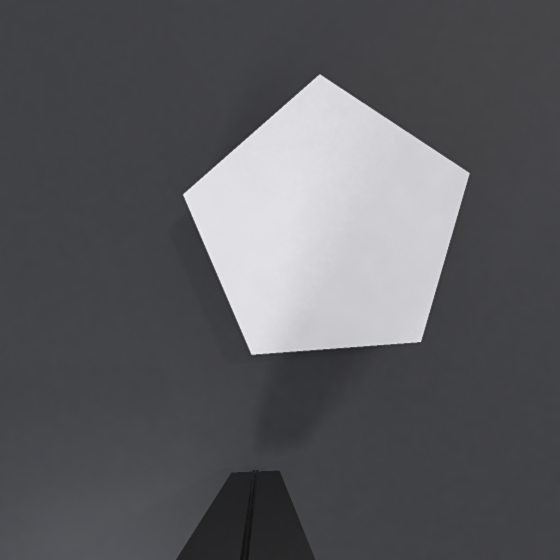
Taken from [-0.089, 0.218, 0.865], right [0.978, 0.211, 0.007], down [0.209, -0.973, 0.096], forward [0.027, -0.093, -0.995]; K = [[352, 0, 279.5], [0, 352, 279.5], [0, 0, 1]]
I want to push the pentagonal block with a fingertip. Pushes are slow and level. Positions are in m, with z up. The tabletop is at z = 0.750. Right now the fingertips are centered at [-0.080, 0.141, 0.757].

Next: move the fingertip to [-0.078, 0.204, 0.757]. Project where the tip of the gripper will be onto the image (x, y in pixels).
[304, 300]

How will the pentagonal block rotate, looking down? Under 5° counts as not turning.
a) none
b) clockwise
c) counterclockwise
a

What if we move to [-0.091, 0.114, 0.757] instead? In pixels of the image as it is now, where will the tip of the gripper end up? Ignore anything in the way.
[205, 554]
